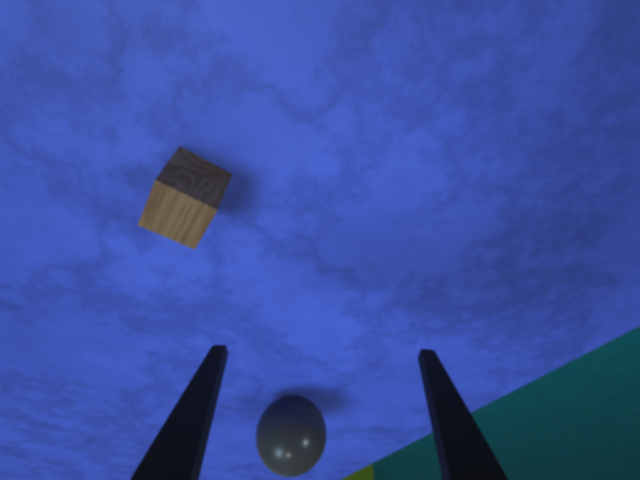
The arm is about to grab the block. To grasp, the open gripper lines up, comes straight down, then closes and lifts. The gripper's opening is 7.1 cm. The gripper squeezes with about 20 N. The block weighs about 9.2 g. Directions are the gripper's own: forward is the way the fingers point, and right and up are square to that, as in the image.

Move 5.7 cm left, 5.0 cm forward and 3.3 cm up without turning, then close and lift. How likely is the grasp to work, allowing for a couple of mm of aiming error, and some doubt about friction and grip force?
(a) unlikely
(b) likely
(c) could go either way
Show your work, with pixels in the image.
Open fingertips: (104, 194) and (273, 197)
Their height above the table: 1.1 cm
Way in: clear.
The fingers overlap it by 1.5 cm from their tips.
Width at the pads: 3.2 cm
Once gripped, the pads press on it about 15° from head-on.
Weight: about 9.2 g
Center of mass: (187, 198), 0.0 cm horizontally from the middle of where it's gripped
The pads can hold that.
Answer: b
